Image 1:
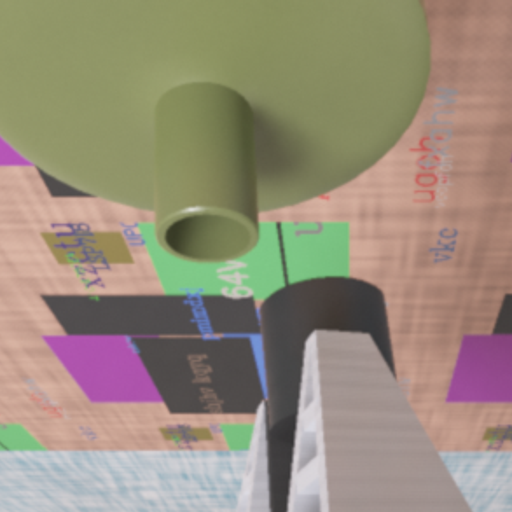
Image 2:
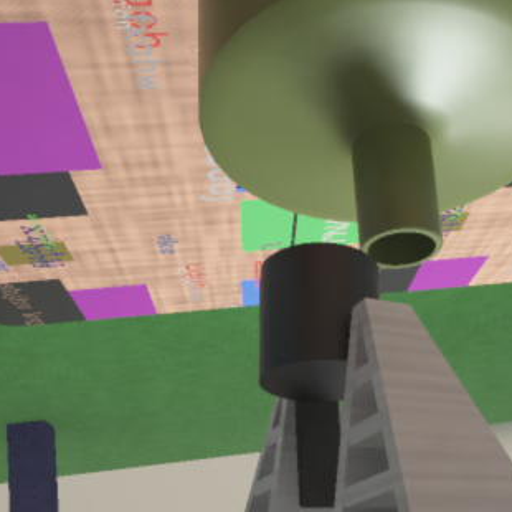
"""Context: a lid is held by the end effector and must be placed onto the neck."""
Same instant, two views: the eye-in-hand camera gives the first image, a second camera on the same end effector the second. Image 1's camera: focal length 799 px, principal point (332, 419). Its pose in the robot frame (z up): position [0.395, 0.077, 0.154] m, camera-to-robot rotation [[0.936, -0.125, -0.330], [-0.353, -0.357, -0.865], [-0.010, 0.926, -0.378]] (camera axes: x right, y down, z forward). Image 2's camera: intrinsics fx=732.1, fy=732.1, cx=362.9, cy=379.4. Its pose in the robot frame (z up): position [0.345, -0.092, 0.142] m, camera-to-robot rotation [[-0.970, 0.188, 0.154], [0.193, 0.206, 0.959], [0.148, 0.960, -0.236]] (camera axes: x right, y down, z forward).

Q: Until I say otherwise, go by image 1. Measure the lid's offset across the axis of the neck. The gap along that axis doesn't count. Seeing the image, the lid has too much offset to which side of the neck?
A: The right
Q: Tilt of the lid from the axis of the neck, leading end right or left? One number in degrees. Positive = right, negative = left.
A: -2
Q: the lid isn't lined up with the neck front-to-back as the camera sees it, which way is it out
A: back, away from the camera
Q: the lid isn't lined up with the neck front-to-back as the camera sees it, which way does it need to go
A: forward, toward the camera
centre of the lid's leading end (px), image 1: (321, 305)
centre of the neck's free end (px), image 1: (207, 238)
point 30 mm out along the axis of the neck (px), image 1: (215, 484)
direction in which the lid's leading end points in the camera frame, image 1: [-0.11, -0.95, 0.30]
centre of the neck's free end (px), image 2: (401, 249)
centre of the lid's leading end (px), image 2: (319, 271)
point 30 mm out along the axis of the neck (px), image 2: (422, 450)
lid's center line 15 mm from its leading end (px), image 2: (321, 378)
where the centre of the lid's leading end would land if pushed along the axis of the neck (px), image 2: (316, 226)
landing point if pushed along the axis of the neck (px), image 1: (318, 257)
